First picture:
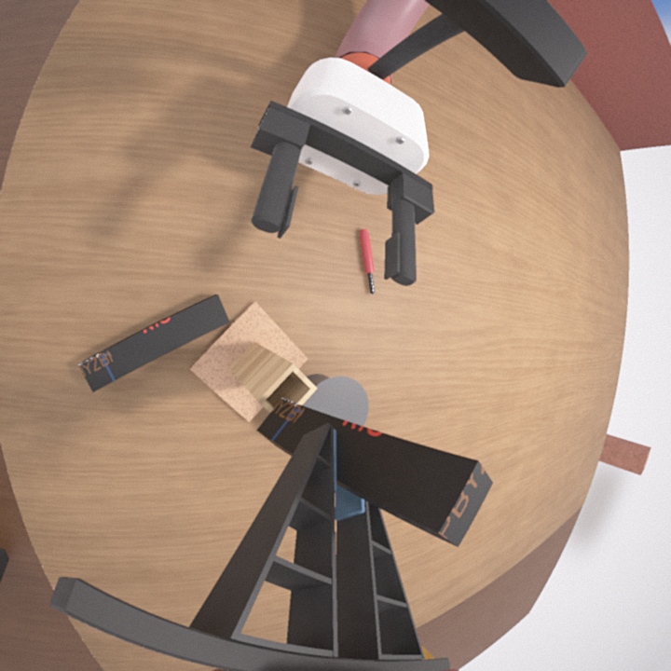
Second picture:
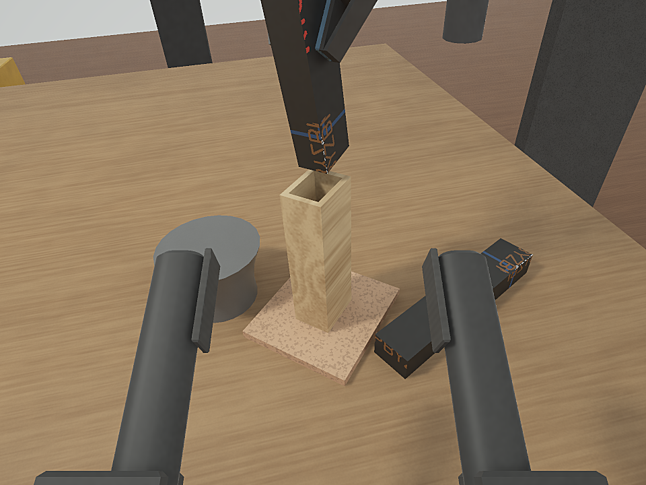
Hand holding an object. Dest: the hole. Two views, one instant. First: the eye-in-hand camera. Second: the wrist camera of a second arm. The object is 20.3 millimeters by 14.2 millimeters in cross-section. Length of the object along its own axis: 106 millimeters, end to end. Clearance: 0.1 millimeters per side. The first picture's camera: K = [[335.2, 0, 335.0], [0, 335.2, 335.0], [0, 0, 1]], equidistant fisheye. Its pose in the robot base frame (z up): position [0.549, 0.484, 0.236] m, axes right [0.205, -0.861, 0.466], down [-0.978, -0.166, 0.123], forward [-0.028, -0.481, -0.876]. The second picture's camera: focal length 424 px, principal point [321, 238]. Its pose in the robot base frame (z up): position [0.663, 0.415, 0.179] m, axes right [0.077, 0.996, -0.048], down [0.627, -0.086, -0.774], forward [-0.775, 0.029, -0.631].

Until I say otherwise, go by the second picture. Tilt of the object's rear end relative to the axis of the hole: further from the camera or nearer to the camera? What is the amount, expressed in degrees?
nearer, 8 deg
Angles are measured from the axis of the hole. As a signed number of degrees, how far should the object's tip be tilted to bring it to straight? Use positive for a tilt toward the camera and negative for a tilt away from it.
+8°
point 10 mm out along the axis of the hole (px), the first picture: [295, 400]
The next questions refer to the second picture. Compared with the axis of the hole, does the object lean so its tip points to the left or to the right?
right
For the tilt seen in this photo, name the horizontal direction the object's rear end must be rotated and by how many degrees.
Right, 6°
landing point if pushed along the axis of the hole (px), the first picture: [274, 418]
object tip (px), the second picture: [324, 156]
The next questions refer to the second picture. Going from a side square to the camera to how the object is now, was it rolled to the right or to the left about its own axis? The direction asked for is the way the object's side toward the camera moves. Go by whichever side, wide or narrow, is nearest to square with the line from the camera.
left
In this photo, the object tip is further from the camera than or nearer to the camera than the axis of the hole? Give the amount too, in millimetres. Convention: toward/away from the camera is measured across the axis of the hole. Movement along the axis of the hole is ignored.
further, 13 mm
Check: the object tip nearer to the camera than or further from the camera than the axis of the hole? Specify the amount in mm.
further, 13 mm
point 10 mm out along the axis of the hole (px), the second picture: [314, 164]
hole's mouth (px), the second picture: [316, 185]
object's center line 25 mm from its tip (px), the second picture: [315, 105]
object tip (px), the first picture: [278, 422]
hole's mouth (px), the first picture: [288, 394]
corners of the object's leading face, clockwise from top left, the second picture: [321, 140], [349, 146], [327, 173], [298, 166]
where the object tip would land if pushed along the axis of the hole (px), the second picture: [324, 169]
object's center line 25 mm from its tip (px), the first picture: [304, 435]
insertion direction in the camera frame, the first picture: [-0.47, -0.12, 0.88]
